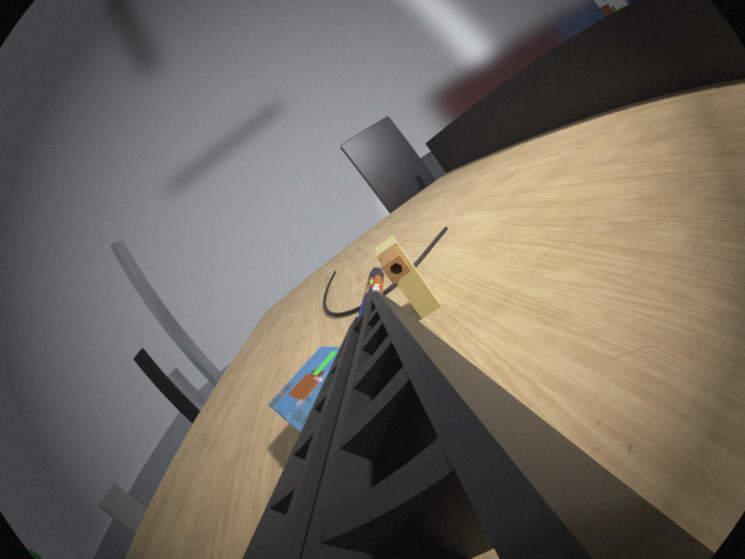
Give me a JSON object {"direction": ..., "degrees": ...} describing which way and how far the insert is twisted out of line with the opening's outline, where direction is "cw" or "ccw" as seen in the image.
{"direction": "ccw", "degrees": 20}
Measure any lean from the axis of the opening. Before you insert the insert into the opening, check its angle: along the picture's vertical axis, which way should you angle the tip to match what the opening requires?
Up
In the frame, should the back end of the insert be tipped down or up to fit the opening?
down
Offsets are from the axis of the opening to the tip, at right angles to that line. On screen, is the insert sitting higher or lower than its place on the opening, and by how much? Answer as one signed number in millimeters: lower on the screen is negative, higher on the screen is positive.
+1.3 mm
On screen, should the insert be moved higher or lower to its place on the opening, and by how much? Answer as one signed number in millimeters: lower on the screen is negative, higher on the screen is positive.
-1.3 mm
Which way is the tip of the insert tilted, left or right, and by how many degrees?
Right, 3 degrees
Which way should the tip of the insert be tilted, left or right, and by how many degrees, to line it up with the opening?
Left, 3 degrees
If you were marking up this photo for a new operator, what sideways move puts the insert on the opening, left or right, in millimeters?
Right, 12.4 mm
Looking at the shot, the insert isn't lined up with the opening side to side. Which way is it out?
Left
